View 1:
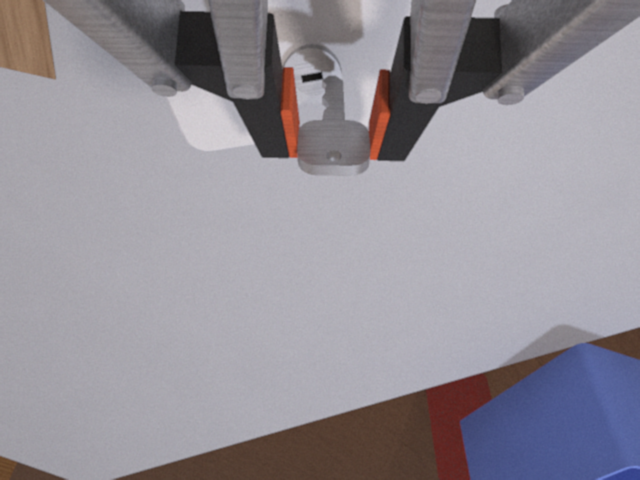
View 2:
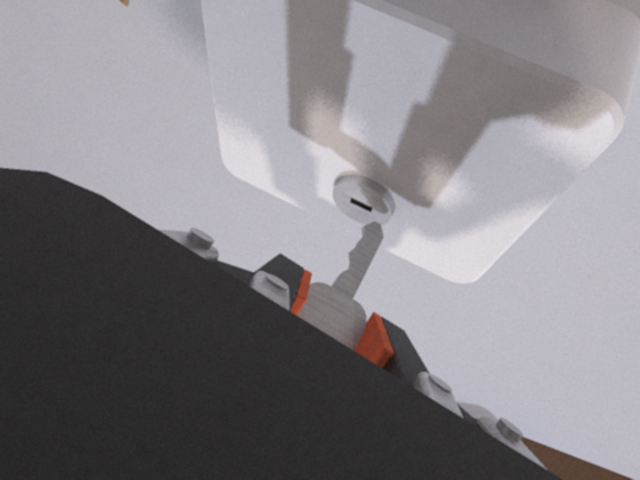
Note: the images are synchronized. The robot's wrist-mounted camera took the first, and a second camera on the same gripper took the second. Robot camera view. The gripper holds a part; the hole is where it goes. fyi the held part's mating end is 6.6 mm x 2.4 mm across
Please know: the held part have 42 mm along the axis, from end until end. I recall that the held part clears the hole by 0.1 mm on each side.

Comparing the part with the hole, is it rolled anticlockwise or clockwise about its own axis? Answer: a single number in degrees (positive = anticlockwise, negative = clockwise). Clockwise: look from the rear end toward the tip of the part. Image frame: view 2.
-12
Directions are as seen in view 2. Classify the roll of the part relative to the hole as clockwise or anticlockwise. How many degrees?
12 deg clockwise
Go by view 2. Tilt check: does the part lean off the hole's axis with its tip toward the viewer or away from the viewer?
Toward
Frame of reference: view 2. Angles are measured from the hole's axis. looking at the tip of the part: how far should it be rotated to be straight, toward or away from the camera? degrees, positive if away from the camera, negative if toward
+5°
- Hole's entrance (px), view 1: [312, 77]
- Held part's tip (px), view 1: [332, 78]
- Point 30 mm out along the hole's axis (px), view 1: [308, 128]
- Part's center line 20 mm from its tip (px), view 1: [332, 118]
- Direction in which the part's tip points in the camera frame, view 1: [0.00, -0.77, 0.64]
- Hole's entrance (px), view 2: [361, 204]
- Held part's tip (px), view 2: [376, 224]
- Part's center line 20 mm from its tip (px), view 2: [345, 284]
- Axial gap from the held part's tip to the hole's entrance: 3.7 mm
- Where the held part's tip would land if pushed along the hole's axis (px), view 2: [381, 214]
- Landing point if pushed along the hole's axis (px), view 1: [332, 73]
